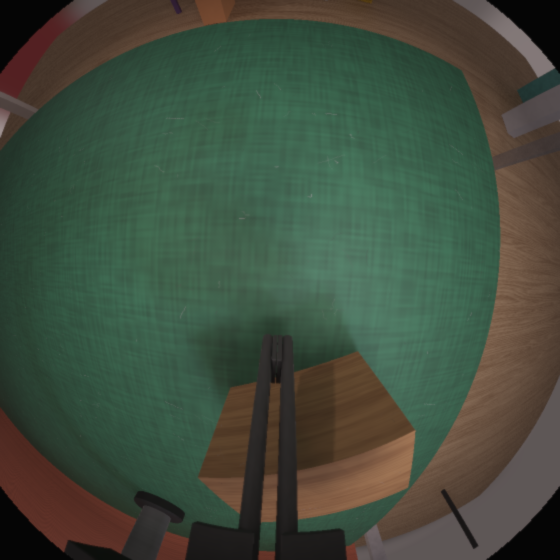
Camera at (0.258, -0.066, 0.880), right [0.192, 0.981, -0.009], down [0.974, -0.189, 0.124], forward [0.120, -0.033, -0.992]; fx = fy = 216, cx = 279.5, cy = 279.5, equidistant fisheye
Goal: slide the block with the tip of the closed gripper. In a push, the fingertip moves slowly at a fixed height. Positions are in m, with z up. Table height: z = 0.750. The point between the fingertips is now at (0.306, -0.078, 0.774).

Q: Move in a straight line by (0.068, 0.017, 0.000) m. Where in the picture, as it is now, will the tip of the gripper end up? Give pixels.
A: (321, 427)

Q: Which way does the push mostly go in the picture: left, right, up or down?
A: down

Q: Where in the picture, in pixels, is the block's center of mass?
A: (310, 442)

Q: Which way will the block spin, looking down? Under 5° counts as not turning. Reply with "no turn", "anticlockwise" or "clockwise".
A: clockwise

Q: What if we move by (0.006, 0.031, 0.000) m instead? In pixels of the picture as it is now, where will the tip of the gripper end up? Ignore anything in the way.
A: (335, 346)

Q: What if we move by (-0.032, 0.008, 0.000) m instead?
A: (281, 286)
